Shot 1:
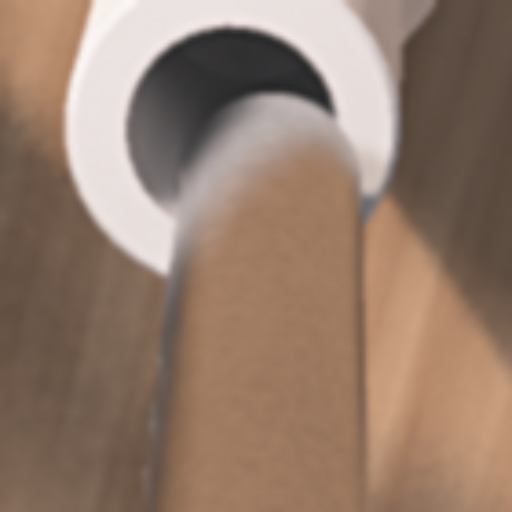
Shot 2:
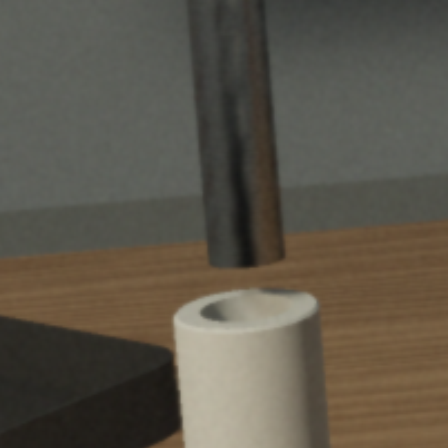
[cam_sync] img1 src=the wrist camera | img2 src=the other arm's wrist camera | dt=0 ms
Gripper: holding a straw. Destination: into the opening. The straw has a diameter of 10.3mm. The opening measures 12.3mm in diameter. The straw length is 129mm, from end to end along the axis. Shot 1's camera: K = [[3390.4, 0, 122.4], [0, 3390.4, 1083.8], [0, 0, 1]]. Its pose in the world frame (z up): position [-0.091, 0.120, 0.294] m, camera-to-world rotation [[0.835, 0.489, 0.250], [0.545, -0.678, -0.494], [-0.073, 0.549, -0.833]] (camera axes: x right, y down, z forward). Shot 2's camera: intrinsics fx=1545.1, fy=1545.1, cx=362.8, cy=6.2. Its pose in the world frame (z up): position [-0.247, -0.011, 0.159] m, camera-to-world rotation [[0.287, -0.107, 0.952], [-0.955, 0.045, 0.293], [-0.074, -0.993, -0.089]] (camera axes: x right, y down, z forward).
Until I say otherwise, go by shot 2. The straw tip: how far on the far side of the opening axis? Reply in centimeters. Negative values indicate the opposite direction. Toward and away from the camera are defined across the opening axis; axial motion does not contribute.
0.26
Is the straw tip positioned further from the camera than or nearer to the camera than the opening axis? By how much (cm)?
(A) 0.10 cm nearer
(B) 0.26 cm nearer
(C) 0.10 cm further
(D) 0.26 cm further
D
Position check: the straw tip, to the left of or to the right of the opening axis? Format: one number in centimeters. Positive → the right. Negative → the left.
0.06
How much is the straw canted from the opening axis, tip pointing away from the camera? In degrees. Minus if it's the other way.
-1.2
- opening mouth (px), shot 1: [231, 132]
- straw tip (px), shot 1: [270, 185]
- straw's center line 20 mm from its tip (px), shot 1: [264, 315]
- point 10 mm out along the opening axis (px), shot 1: [223, 190]
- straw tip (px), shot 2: [247, 259]
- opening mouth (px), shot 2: [246, 308]
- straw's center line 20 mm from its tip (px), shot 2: [234, 109]
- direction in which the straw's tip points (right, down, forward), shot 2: [0.08, 0.99, 0.07]
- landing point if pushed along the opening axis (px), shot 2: [250, 302]
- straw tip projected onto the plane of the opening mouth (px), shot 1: [274, 152]
